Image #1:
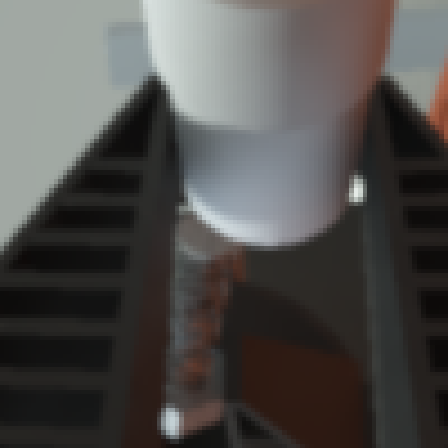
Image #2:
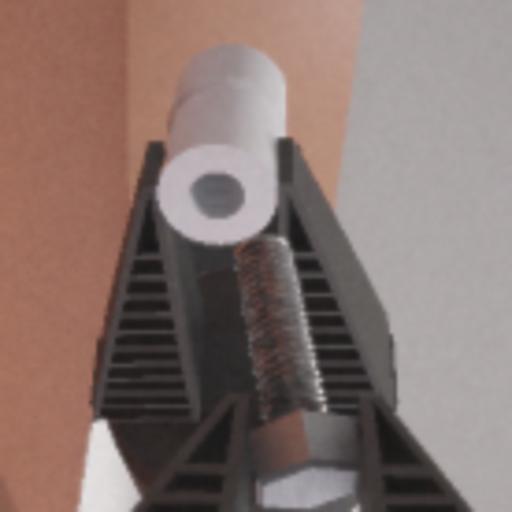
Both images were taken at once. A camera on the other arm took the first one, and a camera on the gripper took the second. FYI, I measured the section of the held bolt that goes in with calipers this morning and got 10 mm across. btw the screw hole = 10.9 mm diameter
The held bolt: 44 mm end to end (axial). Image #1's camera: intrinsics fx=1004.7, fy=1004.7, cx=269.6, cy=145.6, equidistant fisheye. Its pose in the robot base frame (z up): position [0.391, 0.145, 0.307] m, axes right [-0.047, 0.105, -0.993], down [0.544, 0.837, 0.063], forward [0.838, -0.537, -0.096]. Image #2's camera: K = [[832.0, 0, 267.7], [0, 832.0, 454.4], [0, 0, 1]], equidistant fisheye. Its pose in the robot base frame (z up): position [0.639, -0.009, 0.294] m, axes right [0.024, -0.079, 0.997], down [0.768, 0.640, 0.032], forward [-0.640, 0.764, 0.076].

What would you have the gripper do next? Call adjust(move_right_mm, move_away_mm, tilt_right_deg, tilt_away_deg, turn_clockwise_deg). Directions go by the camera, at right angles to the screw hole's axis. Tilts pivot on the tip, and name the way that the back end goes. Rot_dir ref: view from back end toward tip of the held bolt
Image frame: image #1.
adjust(9.0, -1.4, 11, 15, 0)
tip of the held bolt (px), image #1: (208, 233)
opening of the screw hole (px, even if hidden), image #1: (270, 167)
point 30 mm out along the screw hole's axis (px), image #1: (270, 267)
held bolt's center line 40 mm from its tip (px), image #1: (179, 384)
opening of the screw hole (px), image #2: (217, 196)
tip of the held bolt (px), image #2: (261, 252)
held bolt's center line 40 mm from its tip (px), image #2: (304, 462)
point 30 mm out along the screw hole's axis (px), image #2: (204, 293)
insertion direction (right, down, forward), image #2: [0.02, -0.77, 0.64]
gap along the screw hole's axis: 19.9 mm
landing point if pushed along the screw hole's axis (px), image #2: (264, 191)
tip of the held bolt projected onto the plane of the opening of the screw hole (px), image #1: (200, 162)
